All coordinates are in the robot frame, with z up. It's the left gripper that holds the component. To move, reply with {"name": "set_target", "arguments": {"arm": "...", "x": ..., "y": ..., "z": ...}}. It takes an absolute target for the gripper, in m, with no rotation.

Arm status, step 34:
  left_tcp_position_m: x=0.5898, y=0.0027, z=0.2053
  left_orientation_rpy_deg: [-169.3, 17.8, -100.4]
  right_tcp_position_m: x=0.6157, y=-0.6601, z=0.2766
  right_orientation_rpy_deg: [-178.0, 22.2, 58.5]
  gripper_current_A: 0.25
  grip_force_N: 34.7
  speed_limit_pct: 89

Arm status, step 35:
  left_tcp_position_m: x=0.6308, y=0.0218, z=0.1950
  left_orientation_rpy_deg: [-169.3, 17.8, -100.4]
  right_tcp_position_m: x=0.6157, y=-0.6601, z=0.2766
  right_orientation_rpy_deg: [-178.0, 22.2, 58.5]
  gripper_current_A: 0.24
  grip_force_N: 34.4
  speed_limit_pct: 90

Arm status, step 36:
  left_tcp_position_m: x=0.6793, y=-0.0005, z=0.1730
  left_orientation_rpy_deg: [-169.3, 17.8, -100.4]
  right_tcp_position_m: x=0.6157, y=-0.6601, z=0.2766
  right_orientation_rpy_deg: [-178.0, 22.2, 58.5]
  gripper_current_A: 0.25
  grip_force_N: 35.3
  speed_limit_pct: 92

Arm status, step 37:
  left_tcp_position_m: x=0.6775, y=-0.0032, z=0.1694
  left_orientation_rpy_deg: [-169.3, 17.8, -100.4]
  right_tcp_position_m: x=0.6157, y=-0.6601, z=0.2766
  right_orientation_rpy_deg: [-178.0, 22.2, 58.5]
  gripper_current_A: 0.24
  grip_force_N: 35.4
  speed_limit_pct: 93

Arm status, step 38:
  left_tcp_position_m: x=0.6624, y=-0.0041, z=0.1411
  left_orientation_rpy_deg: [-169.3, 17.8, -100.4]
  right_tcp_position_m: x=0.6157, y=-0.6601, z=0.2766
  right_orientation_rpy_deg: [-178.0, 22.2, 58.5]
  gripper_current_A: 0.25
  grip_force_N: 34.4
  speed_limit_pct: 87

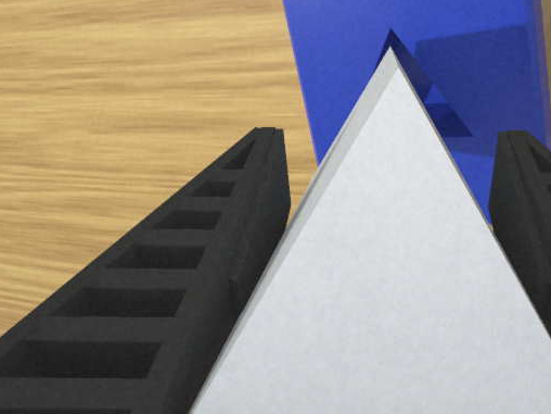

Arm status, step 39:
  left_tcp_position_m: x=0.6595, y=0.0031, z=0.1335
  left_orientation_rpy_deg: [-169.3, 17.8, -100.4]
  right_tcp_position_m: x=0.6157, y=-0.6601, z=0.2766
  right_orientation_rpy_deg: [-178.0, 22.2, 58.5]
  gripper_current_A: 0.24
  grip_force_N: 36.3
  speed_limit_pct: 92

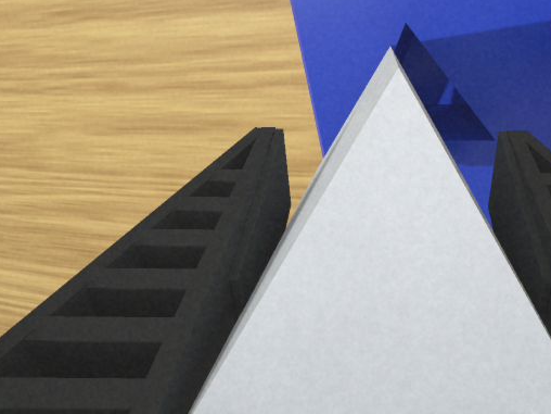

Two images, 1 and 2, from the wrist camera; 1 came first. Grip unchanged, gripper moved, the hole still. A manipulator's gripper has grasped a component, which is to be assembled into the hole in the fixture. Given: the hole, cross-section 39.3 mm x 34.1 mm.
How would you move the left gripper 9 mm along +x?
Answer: {"name": "set_target", "arguments": {"arm": "left", "x": 0.6685, "y": 0.0031, "z": 0.1335}}
